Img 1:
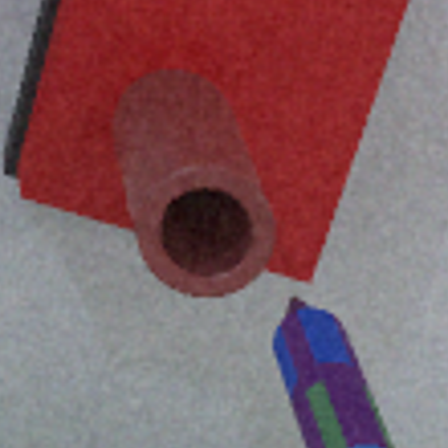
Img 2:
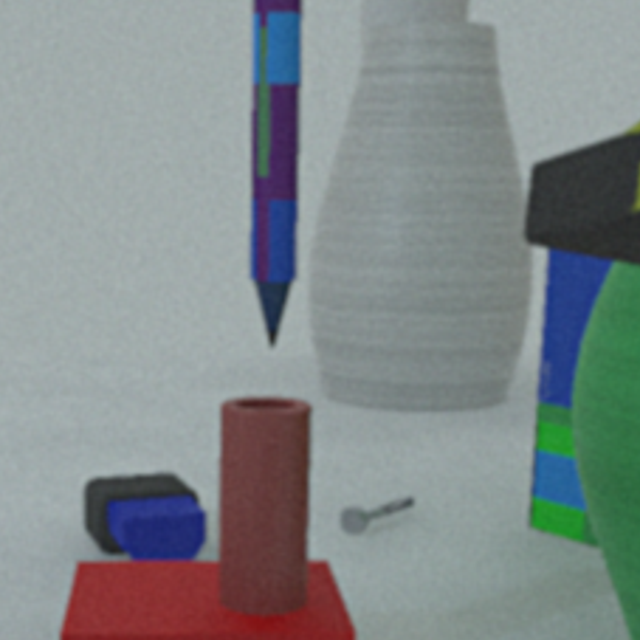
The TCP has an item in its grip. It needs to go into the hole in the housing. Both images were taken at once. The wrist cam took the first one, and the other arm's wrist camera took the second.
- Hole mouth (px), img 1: [207, 234]
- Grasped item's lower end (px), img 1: [293, 299]
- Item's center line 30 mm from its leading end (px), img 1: [340, 422]
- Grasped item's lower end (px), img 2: [272, 347]
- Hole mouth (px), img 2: [265, 403]
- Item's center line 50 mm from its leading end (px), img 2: [277, 37]
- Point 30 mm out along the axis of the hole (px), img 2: [268, 217]
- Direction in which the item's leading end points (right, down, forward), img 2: [-0.01, 0.97, 0.25]
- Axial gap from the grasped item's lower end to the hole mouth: 8 mm
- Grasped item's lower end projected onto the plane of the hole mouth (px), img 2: [271, 393]
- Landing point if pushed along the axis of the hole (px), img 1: [283, 271]
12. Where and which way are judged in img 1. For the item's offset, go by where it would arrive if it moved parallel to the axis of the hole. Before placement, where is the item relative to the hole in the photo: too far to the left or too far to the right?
It's too far to the right.
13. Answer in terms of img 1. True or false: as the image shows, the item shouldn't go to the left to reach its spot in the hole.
False
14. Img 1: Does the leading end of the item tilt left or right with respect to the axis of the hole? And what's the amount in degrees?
0°
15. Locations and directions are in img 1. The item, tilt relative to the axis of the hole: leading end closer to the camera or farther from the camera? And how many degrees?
0°
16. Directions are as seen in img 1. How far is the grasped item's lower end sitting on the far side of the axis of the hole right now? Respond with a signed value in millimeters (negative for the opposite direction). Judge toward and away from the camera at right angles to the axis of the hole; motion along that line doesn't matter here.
7
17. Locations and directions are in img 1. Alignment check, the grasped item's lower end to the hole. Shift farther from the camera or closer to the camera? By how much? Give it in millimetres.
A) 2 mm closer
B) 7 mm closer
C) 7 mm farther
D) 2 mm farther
B
